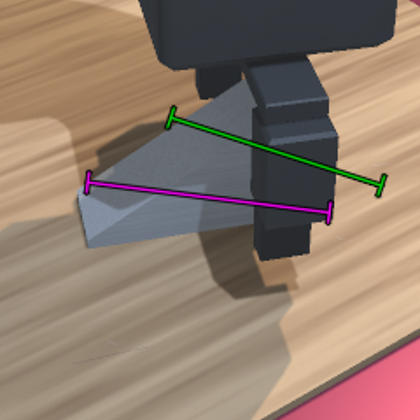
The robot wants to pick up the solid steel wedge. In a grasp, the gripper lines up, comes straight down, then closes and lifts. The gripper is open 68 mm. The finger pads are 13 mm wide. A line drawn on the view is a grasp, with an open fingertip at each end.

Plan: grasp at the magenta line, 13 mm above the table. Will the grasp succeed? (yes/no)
no
